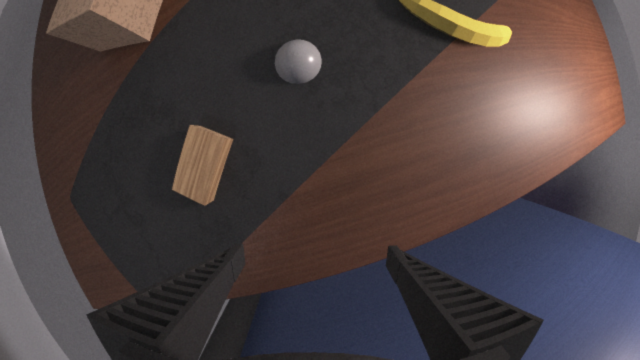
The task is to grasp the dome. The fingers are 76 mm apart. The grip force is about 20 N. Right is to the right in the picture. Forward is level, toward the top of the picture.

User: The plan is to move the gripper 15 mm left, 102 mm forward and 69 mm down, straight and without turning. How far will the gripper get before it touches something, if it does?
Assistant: All the way
